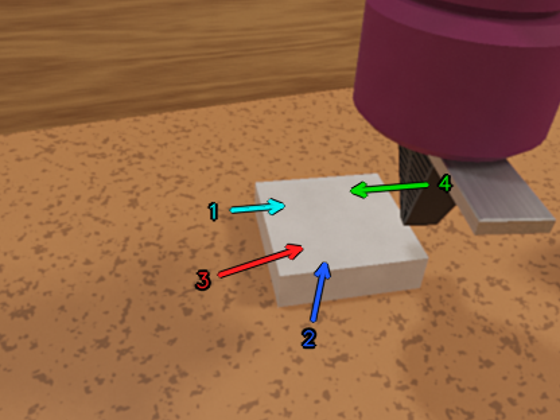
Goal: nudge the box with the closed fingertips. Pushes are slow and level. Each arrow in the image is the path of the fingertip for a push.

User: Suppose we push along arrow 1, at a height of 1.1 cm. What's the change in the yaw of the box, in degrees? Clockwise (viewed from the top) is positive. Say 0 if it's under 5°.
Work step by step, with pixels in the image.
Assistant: The push goes from (232, 210) to (281, 205).
In the image, it goes mostly right.
The center of mass is at (333, 232).
The push's line passes above the center of mass.
Pushing right, above the center of mass, turns it clockwise.
Answer: 16
